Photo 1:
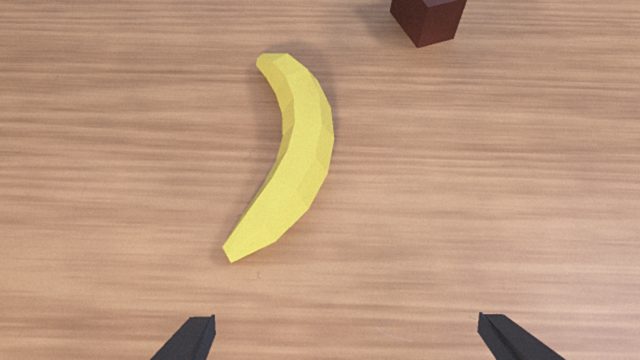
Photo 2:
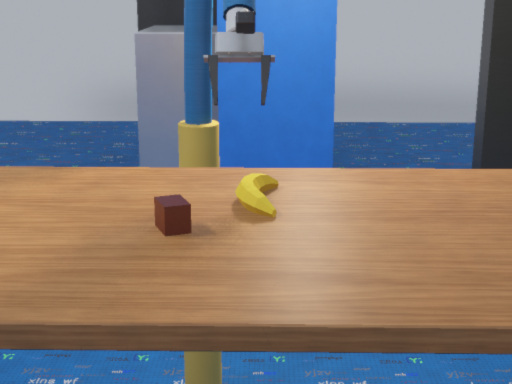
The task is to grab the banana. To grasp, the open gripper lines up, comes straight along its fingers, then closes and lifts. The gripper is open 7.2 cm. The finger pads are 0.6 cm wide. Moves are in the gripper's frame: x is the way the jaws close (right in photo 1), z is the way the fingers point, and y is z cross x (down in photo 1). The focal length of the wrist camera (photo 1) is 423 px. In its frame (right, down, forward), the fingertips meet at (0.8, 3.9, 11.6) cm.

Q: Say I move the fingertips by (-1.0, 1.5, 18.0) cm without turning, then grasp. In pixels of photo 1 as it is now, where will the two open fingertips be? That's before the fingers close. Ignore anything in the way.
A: (258, 201) and (361, 200)

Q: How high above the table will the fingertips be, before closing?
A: -1.6 cm

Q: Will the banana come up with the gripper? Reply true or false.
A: false
